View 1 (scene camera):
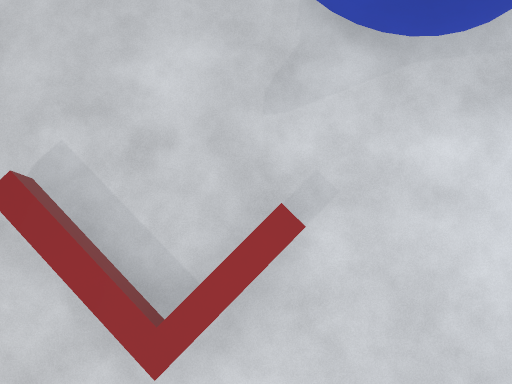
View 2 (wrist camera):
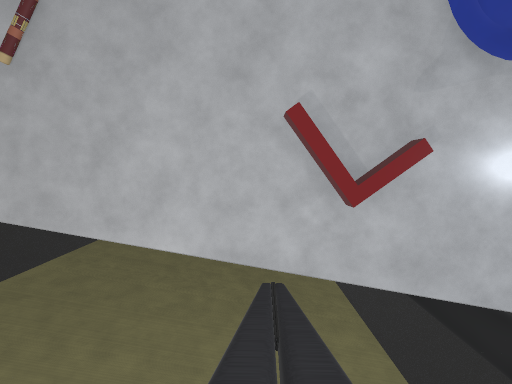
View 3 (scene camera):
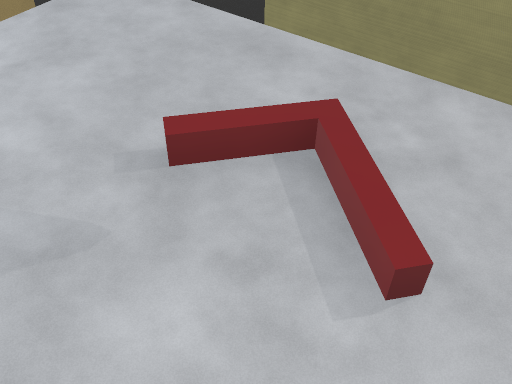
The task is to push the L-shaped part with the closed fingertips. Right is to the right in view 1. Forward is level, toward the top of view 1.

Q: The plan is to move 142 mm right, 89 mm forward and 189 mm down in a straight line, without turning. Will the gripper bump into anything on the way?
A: Yes.
